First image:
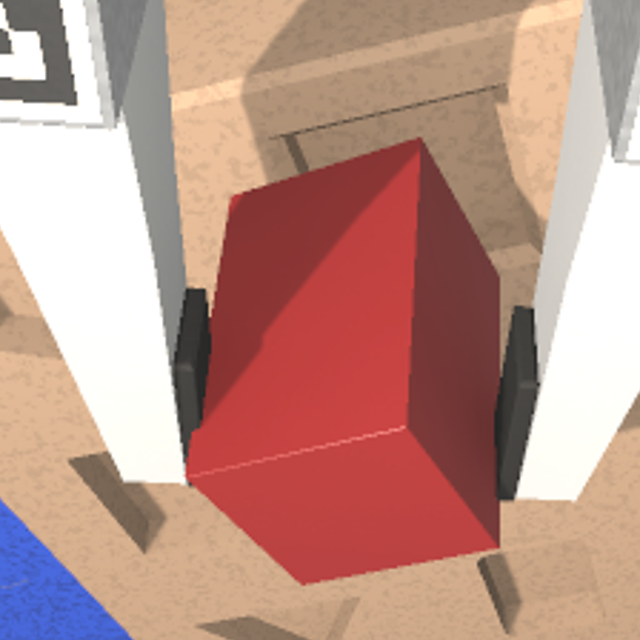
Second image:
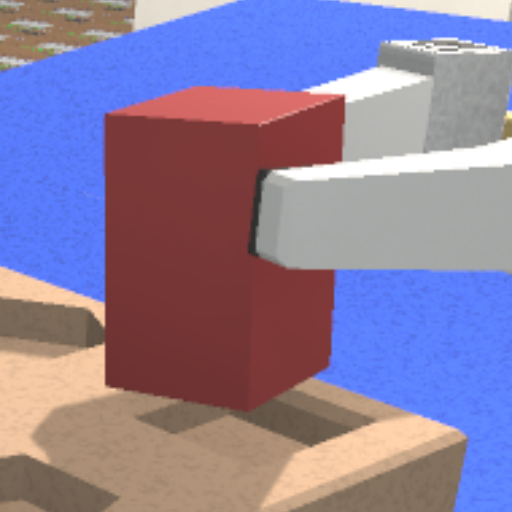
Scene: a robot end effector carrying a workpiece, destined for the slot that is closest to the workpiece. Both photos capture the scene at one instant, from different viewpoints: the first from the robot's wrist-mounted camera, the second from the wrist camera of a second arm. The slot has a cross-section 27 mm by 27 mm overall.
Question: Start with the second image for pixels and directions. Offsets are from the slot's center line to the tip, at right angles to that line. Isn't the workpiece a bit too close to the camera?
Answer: No
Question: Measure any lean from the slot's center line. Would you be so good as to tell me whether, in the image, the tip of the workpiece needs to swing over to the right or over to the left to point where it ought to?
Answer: It needs to swing 5° over to the left.
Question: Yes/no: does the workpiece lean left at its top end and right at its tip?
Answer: yes
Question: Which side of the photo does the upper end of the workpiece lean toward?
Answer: The left.
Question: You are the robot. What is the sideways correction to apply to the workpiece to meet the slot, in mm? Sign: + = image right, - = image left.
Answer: +4.8 mm
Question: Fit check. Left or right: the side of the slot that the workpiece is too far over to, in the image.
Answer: Left
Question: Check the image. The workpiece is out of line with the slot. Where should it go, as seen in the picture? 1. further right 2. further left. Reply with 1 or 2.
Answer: 1
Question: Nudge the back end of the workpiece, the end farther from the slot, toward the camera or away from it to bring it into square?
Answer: Toward the camera
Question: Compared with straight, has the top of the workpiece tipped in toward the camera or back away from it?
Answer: It has tipped 2 degrees back away from the camera.
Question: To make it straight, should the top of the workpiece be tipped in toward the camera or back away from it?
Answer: It should be tipped 2 degrees in toward the camera.
